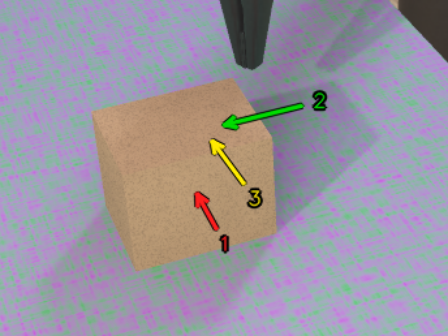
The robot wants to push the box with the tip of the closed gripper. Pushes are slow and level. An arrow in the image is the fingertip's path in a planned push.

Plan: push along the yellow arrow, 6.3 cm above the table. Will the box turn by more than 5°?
Yes
